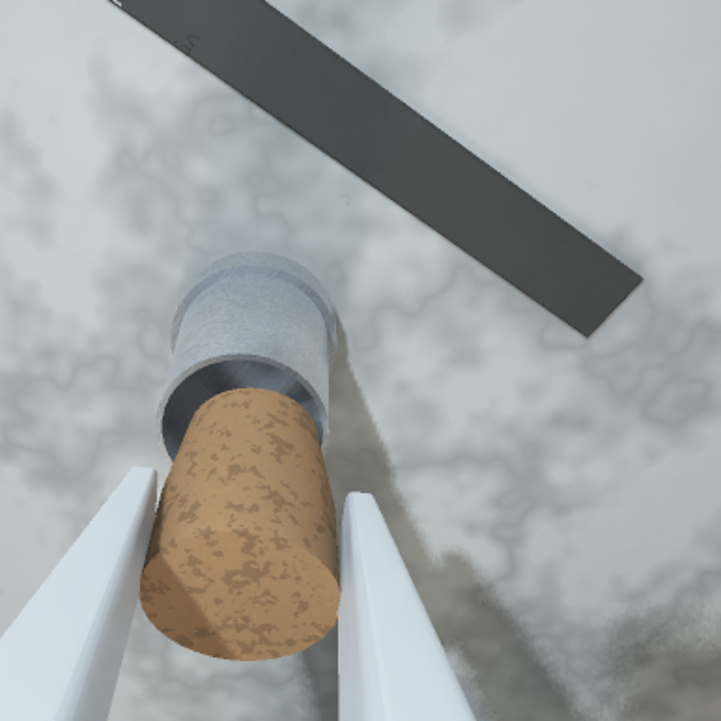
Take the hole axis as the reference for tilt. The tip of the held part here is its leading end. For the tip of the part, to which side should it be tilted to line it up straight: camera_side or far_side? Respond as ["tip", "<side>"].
["tip", "far_side"]
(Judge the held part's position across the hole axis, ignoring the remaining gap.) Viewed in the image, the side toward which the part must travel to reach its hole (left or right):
Left
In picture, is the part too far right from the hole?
Yes
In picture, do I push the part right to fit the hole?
No
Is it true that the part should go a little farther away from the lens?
Yes
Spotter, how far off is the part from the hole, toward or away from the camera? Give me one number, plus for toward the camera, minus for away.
+2.3 mm
